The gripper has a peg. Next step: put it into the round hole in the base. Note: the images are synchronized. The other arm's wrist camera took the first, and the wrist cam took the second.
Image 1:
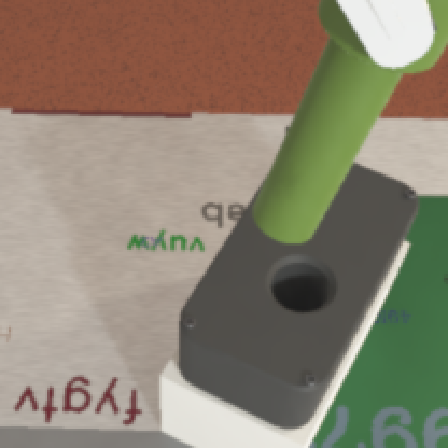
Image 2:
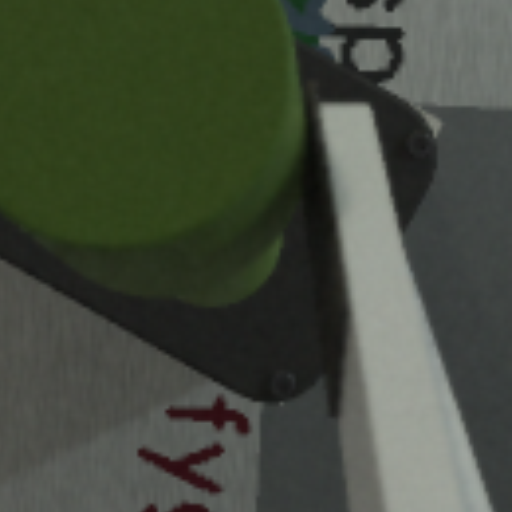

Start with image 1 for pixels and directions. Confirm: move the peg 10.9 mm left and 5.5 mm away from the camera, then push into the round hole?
Not yet. That move goes the wrong way. Swing the peg's back end 11° left and 11° toward the camera, pivoting on its tip. Shift the peg 10.9 mm right and 5.5 mm away from the camera. Then guide it straight in.
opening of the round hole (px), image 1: [301, 284]
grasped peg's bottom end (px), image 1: [283, 219]
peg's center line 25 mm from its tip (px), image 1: [316, 154]
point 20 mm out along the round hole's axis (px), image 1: [311, 249]
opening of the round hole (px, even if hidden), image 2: [188, 142]
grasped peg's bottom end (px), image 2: [211, 236]
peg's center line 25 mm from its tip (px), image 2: [194, 207]
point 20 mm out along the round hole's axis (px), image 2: [191, 147]
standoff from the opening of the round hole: 38.7 mm
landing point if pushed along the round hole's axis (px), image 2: [202, 213]
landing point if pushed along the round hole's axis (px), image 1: [268, 289]
